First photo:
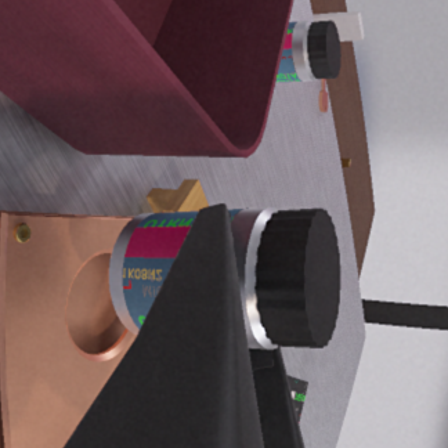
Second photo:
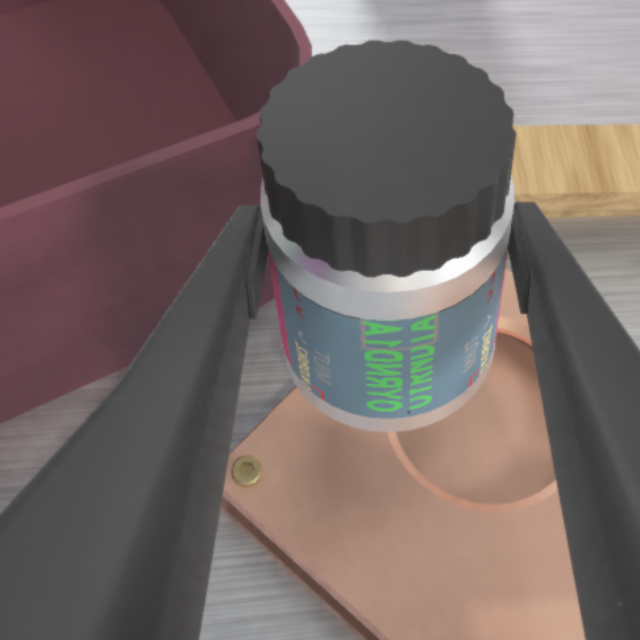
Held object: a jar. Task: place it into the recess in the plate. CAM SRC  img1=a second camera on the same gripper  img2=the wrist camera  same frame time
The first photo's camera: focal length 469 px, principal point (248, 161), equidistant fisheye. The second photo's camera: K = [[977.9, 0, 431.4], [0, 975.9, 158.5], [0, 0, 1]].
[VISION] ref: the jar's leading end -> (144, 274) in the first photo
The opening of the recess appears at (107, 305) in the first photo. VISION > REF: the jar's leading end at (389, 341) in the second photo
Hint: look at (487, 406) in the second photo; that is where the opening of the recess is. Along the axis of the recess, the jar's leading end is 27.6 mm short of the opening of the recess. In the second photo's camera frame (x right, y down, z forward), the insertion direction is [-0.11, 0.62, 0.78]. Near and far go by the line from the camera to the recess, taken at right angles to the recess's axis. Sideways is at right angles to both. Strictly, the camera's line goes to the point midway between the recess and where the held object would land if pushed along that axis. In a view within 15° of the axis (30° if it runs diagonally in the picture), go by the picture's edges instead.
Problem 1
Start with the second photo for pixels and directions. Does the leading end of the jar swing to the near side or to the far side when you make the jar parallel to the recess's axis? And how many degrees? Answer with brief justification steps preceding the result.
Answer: If it were straight, the jar would be seen about 28° from end-on
It's seen about 32° from end-on
Its back end leans 32 - 28 = 4° to the far side, so its leading end points to the near side
Answer: 4° to the far side

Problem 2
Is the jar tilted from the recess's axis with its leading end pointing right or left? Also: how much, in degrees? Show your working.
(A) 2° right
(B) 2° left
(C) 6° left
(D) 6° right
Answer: Leading end at (389, 341)
50 mm back along its center line: (387, 157)
If it were straight, that would be at (415, 179)
The difference has a component of 34.0 px left
At about 6.8 px/mm, that's 34.0 / 6.8 = 5.0 mm
Its back end leans asin(5.0 / 50) = 6° that way, so its leading end points right
Answer: D

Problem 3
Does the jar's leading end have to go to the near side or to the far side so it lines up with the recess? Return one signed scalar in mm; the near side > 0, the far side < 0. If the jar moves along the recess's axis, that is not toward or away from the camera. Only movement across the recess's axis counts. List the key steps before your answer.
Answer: The second photo: leading end at (389, 341), recess at (487, 406)
The first photo: leading end at (144, 274), recess at (107, 305)
Let g be the gap along the axis, d the offset away from the second photo's camera, and s the offset to the right in the second photo
s ≈ -21.8 mm
In the second photo it looks 4.4 mm out along the axis: 0.44 g + 0.89 d + 0.11 s = 4.4
In the first photo it looks 9.0 mm out along the axis: 0.77 g + 0.48 d + 0.43 s = 9.0
Solving: g = 27.6 mm, d = -6.0 mm
Answer: -6.0

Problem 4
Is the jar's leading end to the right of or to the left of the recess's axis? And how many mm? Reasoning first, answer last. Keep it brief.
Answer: Leading end at (389, 341), recess at (487, 406)
Gap along the axis ≈ 27.6 mm
Pushed straight in, it lands at (379, 403)
Its miss has a component of 105.1 px left
Scale that way ≈ 4.81 px/mm
Offset = 105.1 / 4.81 = 21.9 mm
Answer: 21.9 mm left
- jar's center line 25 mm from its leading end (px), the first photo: (215, 277)
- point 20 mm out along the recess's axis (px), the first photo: (150, 316)
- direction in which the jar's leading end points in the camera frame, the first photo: [-0.91, 0.09, 0.40]
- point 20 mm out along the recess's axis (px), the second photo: (503, 363)
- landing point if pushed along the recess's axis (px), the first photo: (82, 262)
